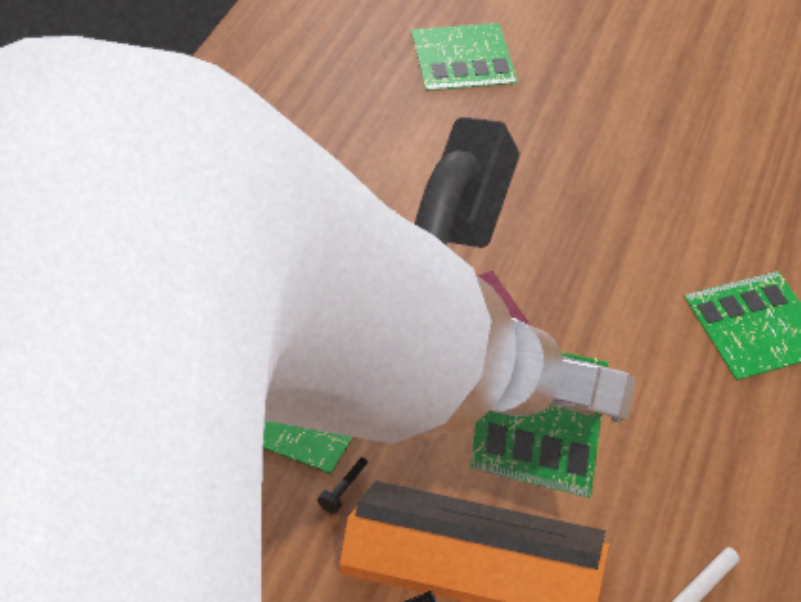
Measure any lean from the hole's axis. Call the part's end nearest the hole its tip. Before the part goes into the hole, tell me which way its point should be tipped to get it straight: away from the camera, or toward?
Toward

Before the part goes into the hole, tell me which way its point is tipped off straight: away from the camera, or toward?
Away

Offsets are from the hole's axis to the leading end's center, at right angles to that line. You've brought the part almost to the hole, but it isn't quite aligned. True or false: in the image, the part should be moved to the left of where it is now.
True

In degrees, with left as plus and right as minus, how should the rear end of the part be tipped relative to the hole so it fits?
-3°

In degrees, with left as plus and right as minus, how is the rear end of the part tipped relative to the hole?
+3°

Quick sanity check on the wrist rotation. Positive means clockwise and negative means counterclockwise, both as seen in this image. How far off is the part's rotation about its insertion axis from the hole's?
15°

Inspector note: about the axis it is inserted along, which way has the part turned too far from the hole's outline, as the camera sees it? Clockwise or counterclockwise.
clockwise
